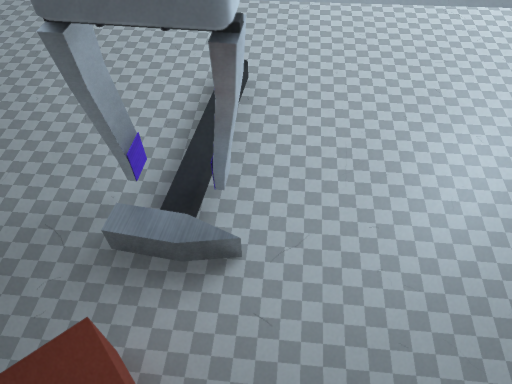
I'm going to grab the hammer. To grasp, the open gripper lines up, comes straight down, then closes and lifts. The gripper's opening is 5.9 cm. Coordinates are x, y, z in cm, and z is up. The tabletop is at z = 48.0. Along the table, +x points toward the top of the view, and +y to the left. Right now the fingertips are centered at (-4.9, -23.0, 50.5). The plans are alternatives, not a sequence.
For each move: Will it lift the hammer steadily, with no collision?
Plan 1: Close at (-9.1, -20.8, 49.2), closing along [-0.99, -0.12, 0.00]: Yes
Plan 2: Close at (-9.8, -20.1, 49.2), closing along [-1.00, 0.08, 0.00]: Yes
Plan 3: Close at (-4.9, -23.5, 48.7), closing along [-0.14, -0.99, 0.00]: Yes
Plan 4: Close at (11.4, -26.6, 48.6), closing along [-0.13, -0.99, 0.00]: No
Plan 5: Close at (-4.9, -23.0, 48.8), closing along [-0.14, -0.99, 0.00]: Yes
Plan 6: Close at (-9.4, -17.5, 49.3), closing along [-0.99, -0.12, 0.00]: No
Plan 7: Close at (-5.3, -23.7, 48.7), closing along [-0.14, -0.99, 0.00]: Yes
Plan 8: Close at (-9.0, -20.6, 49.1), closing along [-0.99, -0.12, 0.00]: Yes
